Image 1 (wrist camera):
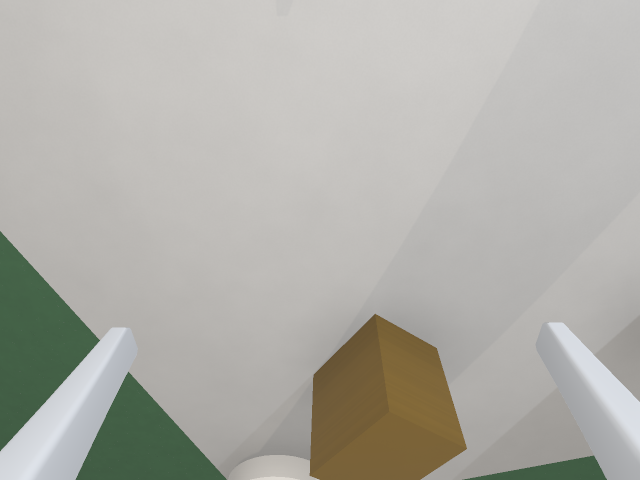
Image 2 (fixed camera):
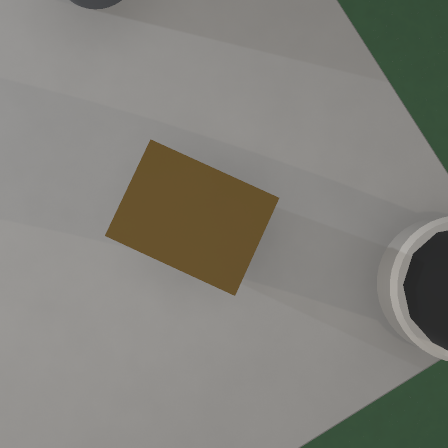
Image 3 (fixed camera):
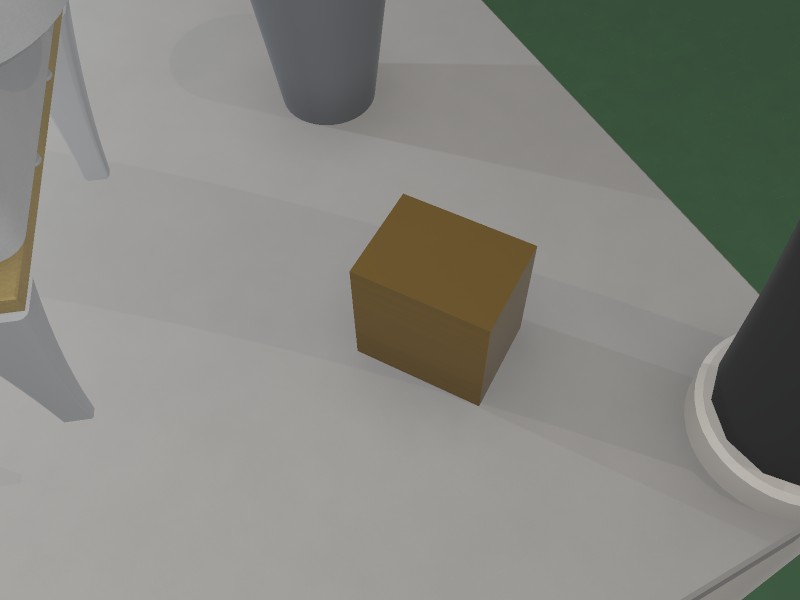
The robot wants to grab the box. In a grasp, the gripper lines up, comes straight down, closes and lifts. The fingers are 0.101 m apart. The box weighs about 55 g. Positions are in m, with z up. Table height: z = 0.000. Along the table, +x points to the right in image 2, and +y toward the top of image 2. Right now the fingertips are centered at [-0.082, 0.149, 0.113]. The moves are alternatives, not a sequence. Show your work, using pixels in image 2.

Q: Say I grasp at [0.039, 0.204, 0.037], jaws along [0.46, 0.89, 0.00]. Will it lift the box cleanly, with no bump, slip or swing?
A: Open fingertips: [144, 296] and [228, 136]
Their height above the table: 0.037 m
Way in: clear.
The fingers overlap it by 0.030 m from their tips.
Width at the pads: 0.049 m
Once gripped, the pads press on it head-on.
Weight: about 55 g
Center of mass: [198, 220], 0.006 m horizontally from the middle of where it's gripped
The pads can hold that.
Answer: Yes

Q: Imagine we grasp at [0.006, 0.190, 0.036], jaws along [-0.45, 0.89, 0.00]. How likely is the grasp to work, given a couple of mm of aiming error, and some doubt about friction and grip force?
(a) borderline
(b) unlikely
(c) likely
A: Open fingertips: [88, 161] and [168, 323]
Their height above the table: 0.036 m
Way in: clear.
The fingers overlap it by 0.031 m from their tips.
They meet a corner or a slope.
That's too steep for friction to hold.
Answer: b

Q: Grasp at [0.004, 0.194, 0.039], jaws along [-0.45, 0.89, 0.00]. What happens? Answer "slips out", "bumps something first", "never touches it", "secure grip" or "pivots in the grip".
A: Open fingertips: [83, 152] and [164, 316]
Their height above the table: 0.039 m
Way in: clear.
The fingers overlap it by 0.028 m from their tips.
They meet a corner or a slope.
That's too steep for friction to hold.
Answer: slips out

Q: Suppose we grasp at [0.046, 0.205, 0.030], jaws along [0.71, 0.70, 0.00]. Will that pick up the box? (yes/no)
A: Open fingertips: [137, 277] and [262, 154]
Their height above the table: 0.030 m
Way in: clear.
The fingers overlap it by 0.037 m from their tips.
Width at the pads: 0.056 m
Once gripped, the pads press on it about 20° from head-on.
Weight: about 55 g
Center of mass: [198, 220], 0.002 m horizontally from the middle of where it's gripped
The pads can hold that.
Answer: yes

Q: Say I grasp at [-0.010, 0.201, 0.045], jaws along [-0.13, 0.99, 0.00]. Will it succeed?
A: Open fingertips: [83, 127] and [104, 315]
Their height above the table: 0.045 m
Way in: clear.
Between the pads: nothing. They close 0.008 m to the side of it.
Answer: No.

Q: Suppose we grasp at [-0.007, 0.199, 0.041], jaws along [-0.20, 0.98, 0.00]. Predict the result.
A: Open fingertips: [83, 133] and [118, 315]
Their height above the table: 0.041 m
Way in: clear.
Between the pads: nothing. They close 0.005 m to the side of it.
Answer: The fingers miss it, and close on air.

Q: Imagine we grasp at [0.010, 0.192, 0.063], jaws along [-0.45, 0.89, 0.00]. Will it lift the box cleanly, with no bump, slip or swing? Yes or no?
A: Open fingertips: [73, 143] and [167, 332]
Their height above the table: 0.063 m
Way in: clear.
The fingers overlap it by 0.004 m from their tips.
They meet a corner or a slope.
That's too steep for friction to hold.
Answer: No

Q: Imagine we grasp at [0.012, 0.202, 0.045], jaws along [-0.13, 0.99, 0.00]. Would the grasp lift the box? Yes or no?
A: Open fingertips: [123, 126] and [145, 314]
Their height above the table: 0.045 m
Way in: clear.
The fingers overlap it by 0.022 m from their tips.
They meet a corner or a slope.
That's too steep for friction to hold.
Answer: No
